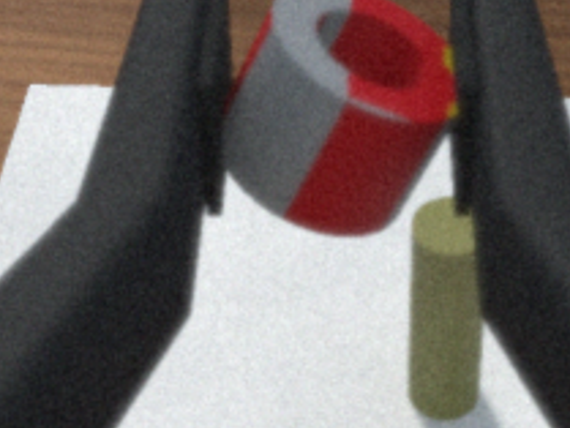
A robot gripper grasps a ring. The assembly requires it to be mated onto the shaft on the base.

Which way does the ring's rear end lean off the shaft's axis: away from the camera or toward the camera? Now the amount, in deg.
7° away

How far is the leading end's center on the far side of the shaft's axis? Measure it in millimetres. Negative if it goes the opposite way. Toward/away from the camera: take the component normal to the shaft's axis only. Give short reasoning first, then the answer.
Leading end at [307, 164], shaft at [451, 225]
Gap along the axis ≈ 13.0 mm
Pushed straight on, it lands at [311, 275]
Its miss has a component of 51.3 px toward the camera
Scale that way ≈ 8.63 px/mm
Offset = 51.3 / 8.63 = 5.9 mm
Answer: -5.9

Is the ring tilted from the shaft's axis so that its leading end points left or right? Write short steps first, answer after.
Leading end at [307, 164]
10 mm back along its center line: [359, 70]
If it were straight, that would be at [305, 69]
The difference has a component of 53.8 px right
At about 12.99 px/mm, that's 53.8 / 12.99 = 4.1 mm
Its rear end leans asin(4.1 / 10) = 24° that way, so its leading end points left
Answer: Left

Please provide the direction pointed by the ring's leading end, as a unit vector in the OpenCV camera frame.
[-0.42, 0.79, 0.44]

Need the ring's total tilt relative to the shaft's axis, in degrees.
25
